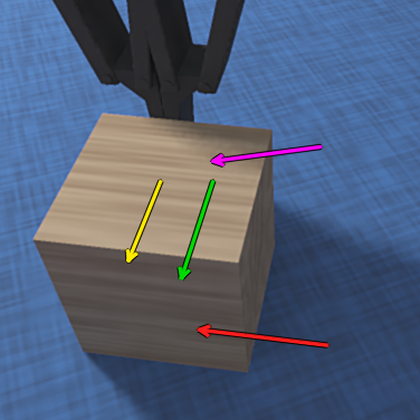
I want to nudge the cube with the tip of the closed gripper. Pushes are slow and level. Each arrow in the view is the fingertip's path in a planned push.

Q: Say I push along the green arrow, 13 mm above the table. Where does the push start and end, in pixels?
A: From (212, 181) to (181, 277)

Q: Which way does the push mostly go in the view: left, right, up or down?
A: down

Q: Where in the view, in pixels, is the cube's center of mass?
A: (175, 243)

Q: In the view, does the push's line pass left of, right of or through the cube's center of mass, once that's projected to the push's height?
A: Through it

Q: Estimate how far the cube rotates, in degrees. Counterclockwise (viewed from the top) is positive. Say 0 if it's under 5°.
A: 0
